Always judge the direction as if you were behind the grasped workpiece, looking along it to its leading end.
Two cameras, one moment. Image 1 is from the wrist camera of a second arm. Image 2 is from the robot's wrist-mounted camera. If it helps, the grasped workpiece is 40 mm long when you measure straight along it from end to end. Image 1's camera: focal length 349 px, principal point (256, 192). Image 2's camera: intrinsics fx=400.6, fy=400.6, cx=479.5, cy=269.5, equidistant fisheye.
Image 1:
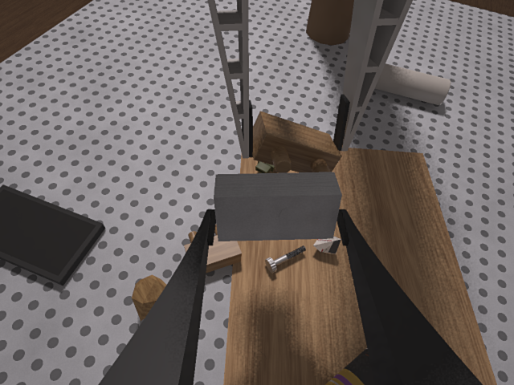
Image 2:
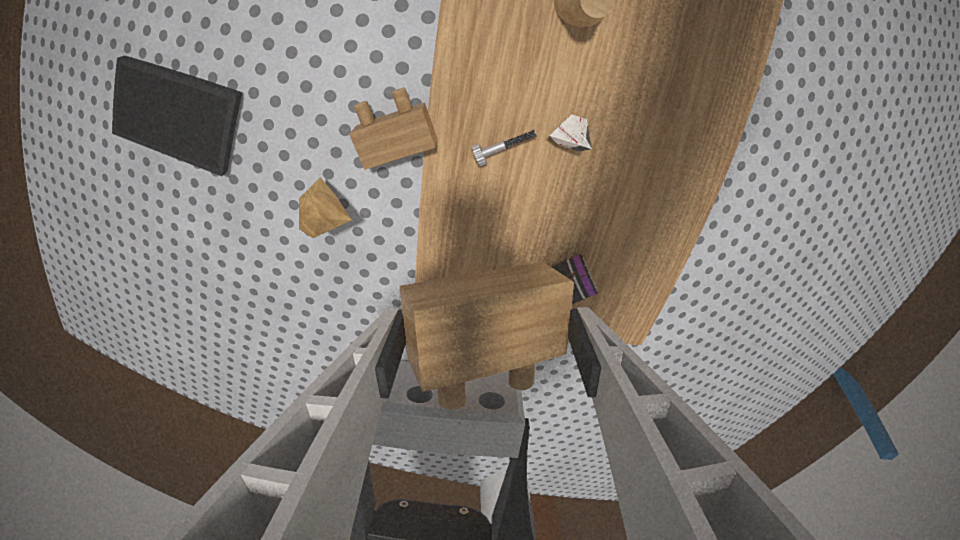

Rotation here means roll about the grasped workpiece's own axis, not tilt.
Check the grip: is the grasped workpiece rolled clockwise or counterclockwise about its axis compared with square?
Counterclockwise

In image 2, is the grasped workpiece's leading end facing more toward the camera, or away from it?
Away

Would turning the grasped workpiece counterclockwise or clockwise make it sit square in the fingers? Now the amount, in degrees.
Clockwise, 23.0 degrees
